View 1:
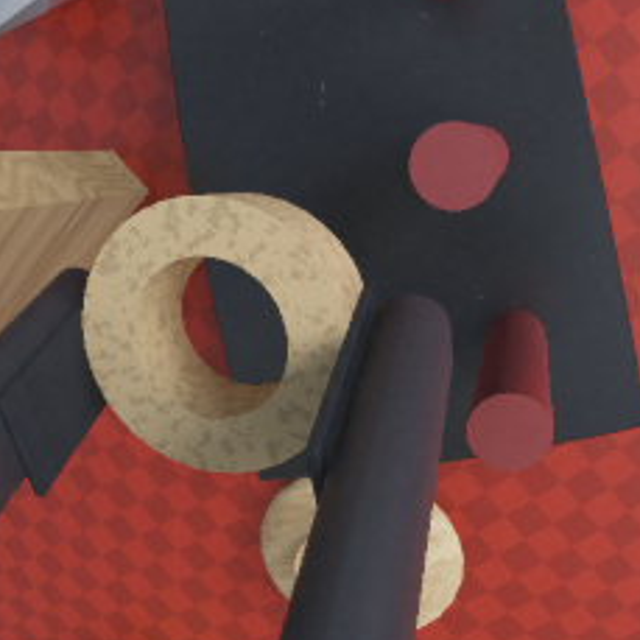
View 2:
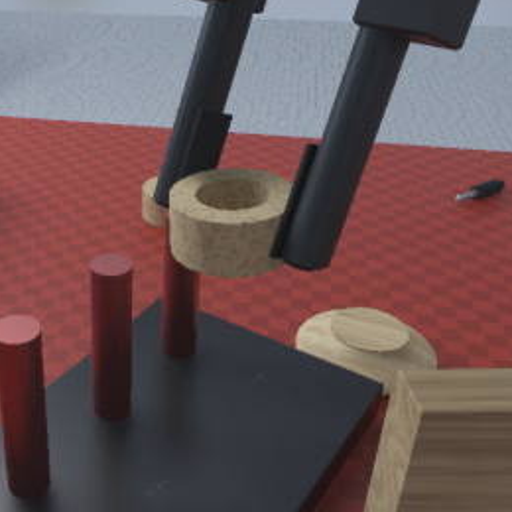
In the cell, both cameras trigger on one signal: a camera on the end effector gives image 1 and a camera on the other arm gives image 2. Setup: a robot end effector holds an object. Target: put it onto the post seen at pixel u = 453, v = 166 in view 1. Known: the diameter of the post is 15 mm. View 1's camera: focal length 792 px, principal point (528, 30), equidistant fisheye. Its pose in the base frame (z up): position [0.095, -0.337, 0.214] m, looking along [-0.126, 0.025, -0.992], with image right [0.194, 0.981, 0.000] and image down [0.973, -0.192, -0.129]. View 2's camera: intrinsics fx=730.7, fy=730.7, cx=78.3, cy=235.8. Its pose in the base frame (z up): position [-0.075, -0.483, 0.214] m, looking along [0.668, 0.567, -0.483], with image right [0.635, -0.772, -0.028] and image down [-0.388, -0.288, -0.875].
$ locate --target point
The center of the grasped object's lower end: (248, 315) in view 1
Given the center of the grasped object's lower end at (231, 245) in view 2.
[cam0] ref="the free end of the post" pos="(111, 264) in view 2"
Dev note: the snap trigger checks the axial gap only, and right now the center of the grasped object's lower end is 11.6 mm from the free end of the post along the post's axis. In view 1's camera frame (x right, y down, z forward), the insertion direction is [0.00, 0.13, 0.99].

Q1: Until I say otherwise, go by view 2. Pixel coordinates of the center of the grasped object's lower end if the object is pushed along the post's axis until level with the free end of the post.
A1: (229, 275)
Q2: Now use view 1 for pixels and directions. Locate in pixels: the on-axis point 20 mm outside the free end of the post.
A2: (440, 172)
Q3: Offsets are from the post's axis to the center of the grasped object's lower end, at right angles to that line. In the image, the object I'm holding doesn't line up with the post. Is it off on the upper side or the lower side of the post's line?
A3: lower
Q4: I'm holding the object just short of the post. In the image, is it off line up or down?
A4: down
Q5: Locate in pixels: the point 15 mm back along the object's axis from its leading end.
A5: (217, 333)
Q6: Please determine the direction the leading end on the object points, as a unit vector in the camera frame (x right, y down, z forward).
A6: [-0.05, 0.18, 0.98]
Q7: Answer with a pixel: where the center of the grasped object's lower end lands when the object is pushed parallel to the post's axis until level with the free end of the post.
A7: (270, 301)
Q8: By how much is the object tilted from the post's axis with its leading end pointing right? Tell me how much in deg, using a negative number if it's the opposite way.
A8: -3
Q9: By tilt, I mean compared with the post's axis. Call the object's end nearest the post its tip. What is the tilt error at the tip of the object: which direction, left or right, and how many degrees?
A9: Left, 3°
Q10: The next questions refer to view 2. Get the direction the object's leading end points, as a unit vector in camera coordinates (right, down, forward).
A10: [0.09, 0.87, 0.48]
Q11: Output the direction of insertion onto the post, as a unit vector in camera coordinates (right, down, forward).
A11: [0.03, 0.88, 0.48]
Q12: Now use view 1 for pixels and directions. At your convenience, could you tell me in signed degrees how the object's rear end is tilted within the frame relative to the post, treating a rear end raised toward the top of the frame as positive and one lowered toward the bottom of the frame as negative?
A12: +3°
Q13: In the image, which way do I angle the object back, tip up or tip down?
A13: Tip up
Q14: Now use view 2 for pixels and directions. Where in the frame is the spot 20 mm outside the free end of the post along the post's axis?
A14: (110, 213)
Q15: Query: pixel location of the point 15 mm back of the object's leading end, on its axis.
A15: (232, 204)
